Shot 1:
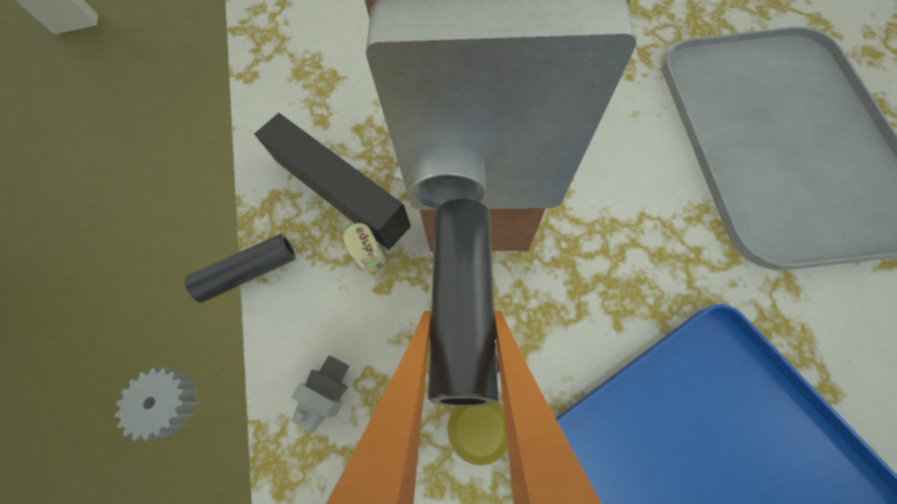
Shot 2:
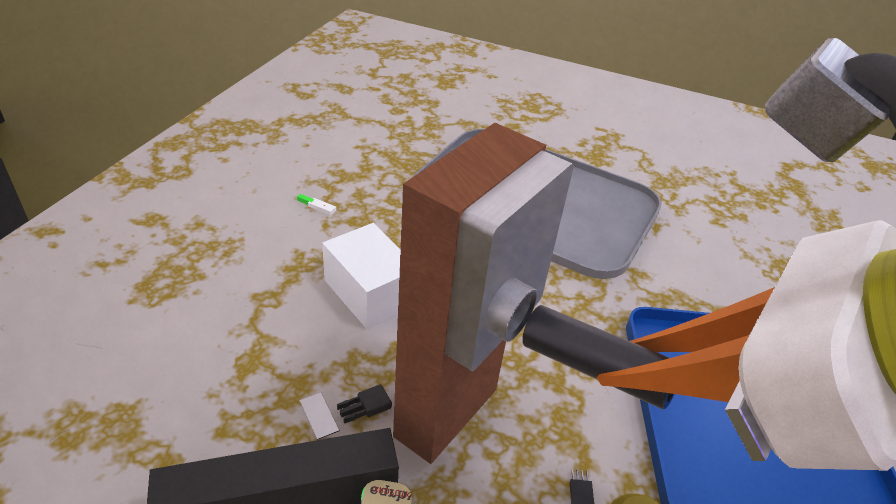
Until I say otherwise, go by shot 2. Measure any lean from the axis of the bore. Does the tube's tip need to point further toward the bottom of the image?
No

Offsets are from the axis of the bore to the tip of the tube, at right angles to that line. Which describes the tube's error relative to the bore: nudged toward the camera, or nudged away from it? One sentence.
It's nudged away from the camera.

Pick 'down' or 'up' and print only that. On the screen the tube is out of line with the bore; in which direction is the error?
down

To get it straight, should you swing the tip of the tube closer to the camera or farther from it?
closer
